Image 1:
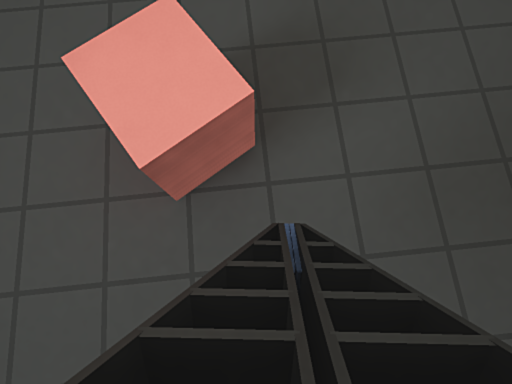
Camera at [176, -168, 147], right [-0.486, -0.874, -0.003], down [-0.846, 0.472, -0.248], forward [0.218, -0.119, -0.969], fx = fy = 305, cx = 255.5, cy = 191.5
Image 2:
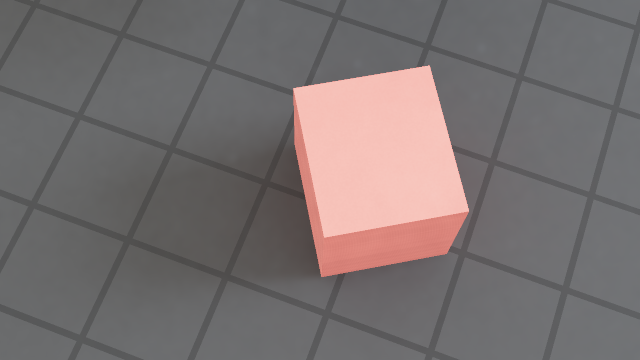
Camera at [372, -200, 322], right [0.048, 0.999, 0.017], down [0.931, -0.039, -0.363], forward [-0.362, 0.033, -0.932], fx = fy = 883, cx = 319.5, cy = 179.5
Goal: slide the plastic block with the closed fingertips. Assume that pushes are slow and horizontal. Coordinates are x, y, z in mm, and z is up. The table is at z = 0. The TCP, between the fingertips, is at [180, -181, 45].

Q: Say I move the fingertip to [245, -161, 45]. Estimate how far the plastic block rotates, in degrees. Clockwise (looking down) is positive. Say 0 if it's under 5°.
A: 20

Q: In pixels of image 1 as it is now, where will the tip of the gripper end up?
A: [150, 112]

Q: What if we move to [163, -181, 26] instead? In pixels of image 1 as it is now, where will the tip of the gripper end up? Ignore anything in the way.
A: [304, 283]

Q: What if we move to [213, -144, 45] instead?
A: [144, 209]

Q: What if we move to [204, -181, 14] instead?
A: [253, 199]
